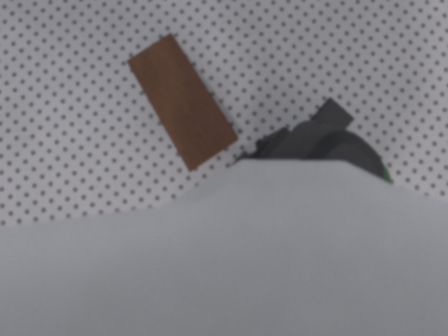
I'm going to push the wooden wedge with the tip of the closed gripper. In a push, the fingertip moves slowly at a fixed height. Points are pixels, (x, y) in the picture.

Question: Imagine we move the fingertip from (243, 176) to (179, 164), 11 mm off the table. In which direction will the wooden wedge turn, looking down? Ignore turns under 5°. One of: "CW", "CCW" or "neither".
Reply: CW
